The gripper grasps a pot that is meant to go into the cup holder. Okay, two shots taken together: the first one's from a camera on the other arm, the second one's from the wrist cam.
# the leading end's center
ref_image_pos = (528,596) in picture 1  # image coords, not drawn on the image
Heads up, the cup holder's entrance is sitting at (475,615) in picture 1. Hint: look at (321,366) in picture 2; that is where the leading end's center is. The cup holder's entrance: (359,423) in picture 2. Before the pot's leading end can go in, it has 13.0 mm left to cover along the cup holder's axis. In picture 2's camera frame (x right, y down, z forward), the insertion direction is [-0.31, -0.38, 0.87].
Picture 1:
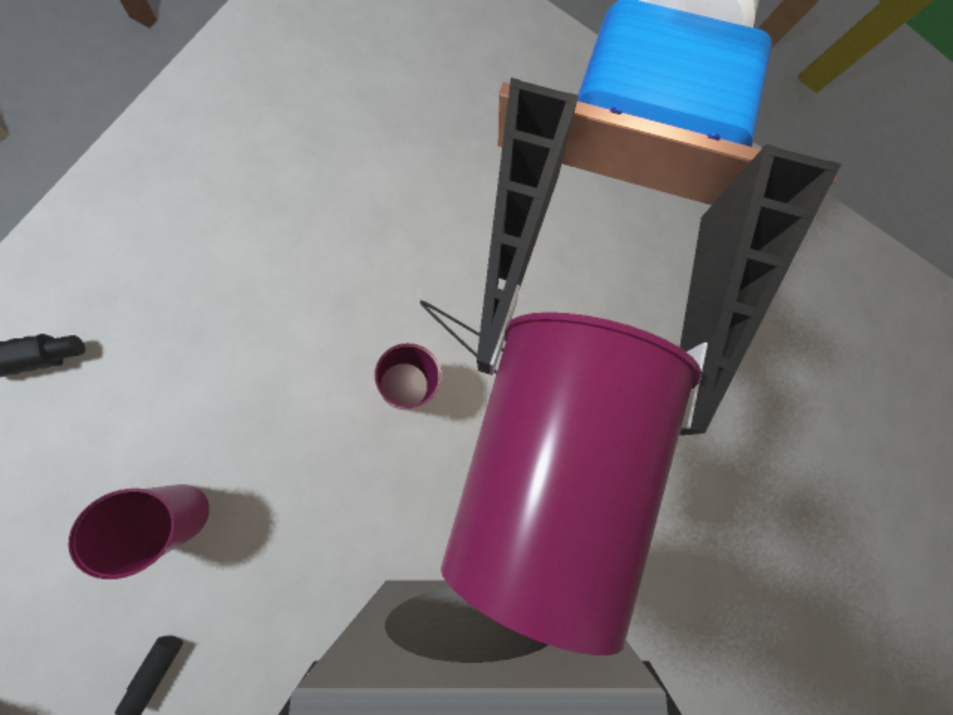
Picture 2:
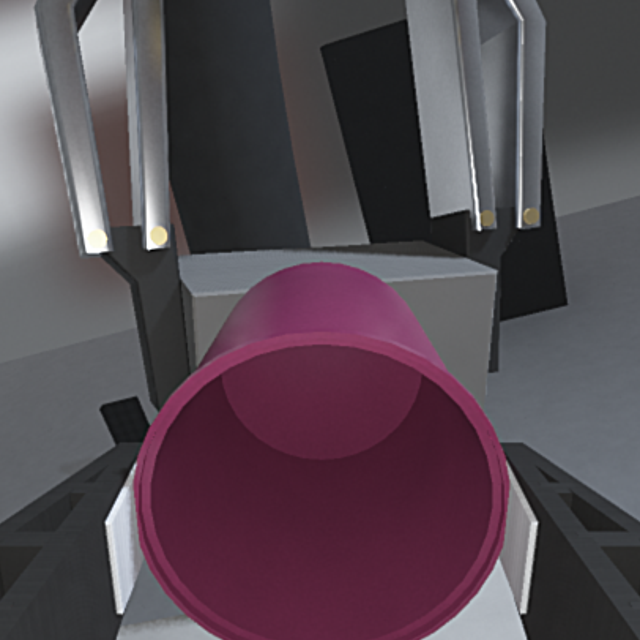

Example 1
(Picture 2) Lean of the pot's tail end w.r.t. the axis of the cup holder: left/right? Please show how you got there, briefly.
Leading end at (321,366)
50 mm back along its center line: (321,454)
If it were straight, that would be at (404,450)
The difference has a component of 79.3 px left
At about 5.05 px/mm, that's 79.3 / 5.05 = 15.7 mm
Its tail end leans asin(15.7 / 50) = 18° that way, so its leading end points right
Answer: left
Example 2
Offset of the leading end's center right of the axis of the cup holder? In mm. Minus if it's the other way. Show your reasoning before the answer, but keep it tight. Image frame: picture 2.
Leading end at (321,366), cup holder at (359,423)
Gap along the axis ≈ 13.0 mm
Pushed straight in, it lands at (305,351)
Its miss has a component of 54.2 px left
Scale that way ≈ 3.54 px/mm
Offset = 54.2 / 3.54 = 15.3 mm
Answer: -15.3
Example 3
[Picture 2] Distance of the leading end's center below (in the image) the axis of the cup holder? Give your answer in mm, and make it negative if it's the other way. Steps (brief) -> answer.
Leading end at (321,366), cup holder at (359,423)
Gap along the axis ≈ 13.0 mm
Pushed straight in, it lands at (305,351)
Its miss has a component of 78.8 px up in the image
Scale that way ≈ 3.49 px/mm
Offset = 78.8 / 3.49 = 22.6 mm
Answer: -22.6
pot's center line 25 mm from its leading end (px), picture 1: (553,505)
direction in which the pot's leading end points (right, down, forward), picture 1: [-0.31, 0.92, -0.22]
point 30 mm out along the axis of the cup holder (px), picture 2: (403,470)
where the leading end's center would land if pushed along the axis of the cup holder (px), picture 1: (529,650)
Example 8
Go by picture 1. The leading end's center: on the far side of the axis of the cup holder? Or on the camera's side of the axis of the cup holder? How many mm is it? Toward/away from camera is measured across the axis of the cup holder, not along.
22.2 mm to the camera's side
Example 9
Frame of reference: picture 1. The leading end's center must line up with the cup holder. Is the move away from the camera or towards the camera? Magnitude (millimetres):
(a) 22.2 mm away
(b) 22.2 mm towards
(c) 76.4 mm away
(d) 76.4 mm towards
a
